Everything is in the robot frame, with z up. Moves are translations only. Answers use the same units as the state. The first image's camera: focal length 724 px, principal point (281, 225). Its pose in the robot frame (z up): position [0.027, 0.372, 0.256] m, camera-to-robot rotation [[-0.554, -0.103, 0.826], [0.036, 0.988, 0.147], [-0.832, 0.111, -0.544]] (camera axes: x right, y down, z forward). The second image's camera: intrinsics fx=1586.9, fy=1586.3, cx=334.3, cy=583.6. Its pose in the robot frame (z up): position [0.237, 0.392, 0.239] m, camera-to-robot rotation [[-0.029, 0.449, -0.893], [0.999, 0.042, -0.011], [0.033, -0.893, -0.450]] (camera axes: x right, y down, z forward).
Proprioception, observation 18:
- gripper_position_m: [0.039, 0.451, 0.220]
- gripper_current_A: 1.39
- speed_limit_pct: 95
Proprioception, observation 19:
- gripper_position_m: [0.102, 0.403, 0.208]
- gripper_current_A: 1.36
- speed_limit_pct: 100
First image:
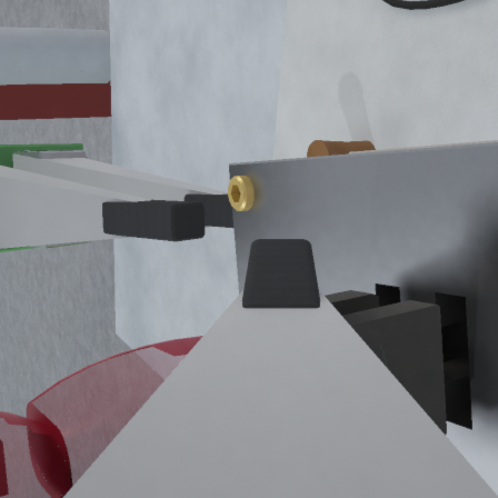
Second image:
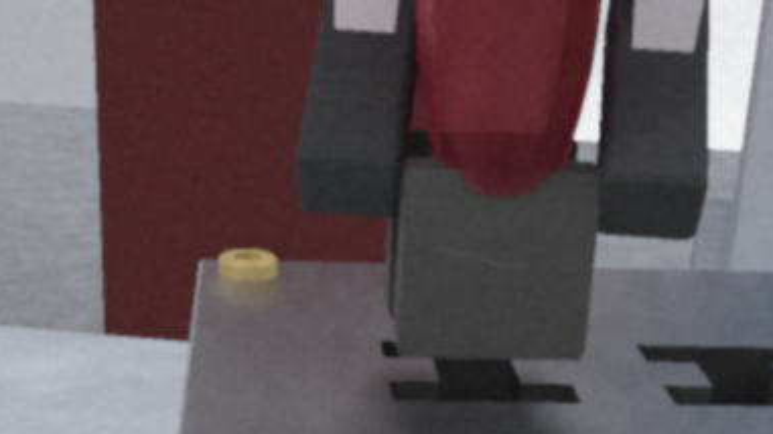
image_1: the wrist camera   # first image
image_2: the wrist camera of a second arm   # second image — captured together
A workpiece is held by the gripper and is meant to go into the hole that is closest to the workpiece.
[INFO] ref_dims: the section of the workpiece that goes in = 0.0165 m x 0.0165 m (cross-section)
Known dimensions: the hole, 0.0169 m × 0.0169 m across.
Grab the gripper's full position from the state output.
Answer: [0.102, 0.403, 0.208]
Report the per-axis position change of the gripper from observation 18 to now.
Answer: [0.063, -0.048, -0.012]
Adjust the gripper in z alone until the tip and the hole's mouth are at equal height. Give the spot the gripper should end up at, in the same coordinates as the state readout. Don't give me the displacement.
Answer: [0.102, 0.403, 0.204]
